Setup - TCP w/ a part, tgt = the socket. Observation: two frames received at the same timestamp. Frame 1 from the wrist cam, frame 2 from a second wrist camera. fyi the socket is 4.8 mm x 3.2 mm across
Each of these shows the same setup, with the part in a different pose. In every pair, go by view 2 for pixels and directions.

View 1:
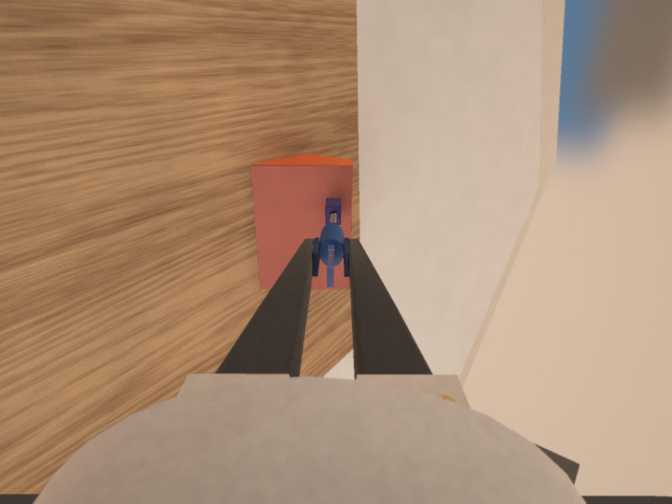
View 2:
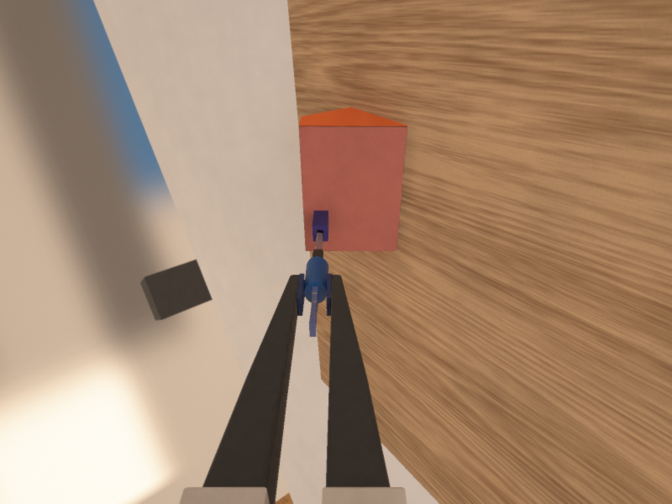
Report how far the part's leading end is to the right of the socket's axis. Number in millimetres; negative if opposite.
0.0

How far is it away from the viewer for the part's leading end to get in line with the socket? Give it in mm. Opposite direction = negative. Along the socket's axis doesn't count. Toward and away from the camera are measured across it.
0.0

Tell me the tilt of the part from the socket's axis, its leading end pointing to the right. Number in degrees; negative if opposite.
0
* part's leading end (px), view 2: (320, 236)
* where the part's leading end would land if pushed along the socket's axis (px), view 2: (320, 234)
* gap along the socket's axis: 2.0 mm

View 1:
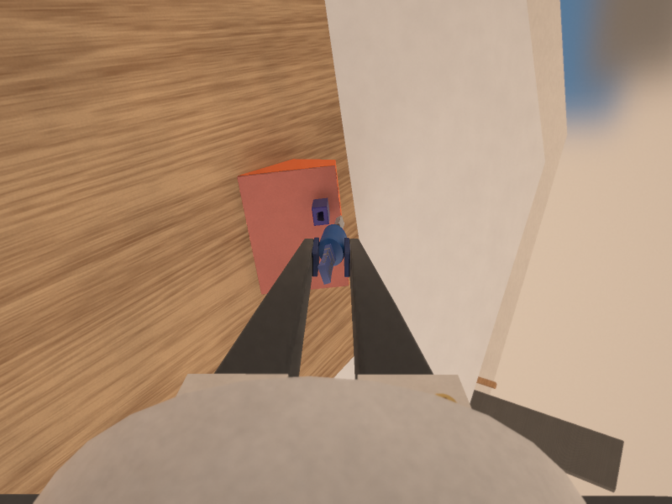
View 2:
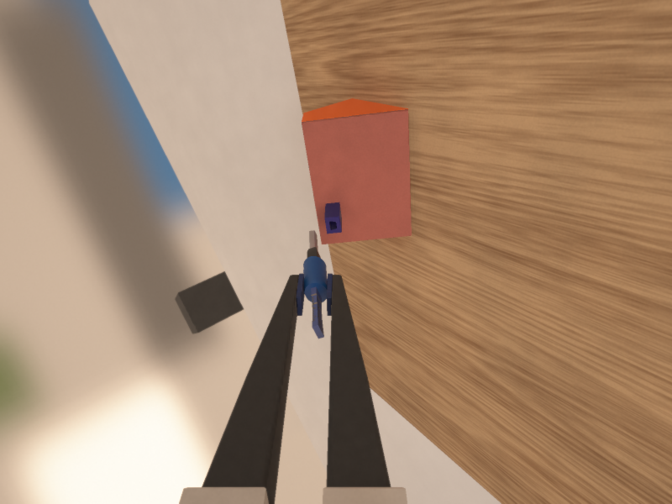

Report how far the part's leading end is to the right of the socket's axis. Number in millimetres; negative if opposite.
-9.2

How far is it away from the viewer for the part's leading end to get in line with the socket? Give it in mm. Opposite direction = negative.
-1.1

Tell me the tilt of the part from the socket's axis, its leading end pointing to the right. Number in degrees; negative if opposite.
-5
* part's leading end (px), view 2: (313, 233)
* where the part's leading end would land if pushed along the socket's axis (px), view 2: (314, 226)
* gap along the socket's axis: 7.2 mm

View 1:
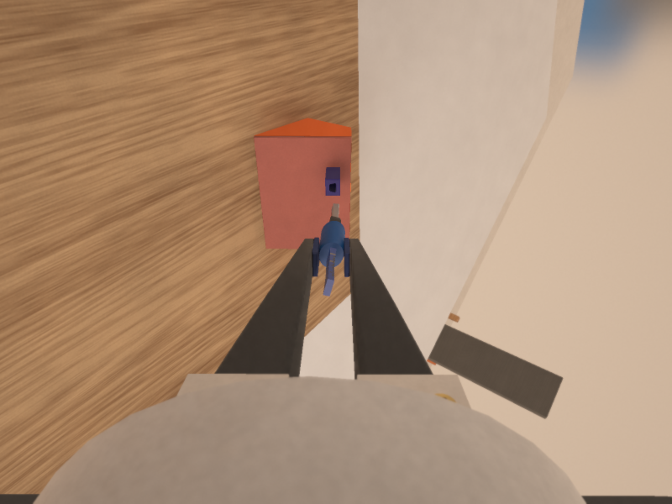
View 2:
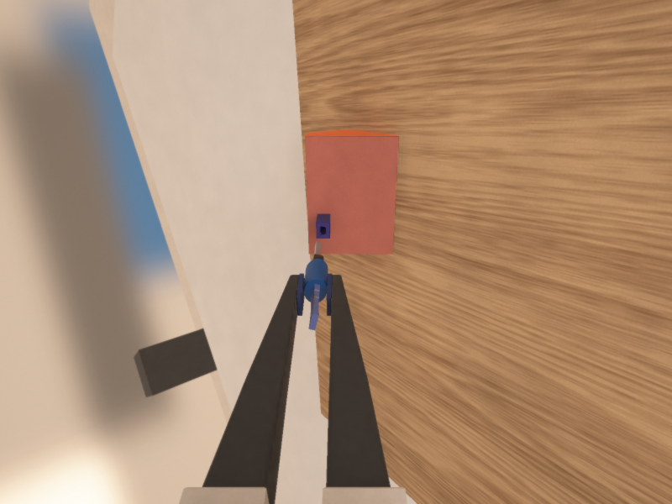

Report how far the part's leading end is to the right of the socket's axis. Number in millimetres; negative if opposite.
-1.5

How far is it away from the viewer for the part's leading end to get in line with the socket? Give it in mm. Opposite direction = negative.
-0.3

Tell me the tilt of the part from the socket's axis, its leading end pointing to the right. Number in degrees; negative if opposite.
-1
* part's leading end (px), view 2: (318, 245)
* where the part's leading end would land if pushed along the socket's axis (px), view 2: (320, 230)
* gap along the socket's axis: 21.0 mm

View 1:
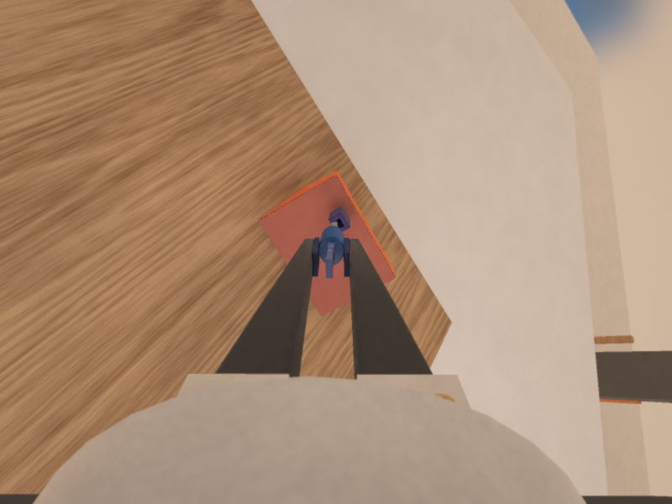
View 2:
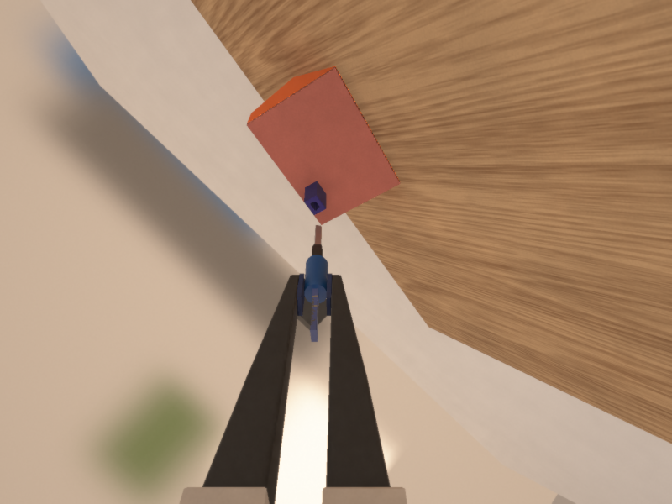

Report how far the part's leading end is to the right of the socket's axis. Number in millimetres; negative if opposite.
1.9

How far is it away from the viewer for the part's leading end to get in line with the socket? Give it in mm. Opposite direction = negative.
-2.8

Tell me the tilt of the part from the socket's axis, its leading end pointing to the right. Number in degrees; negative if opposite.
1
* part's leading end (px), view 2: (318, 228)
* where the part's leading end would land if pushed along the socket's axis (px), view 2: (318, 210)
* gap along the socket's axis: 15.8 mm
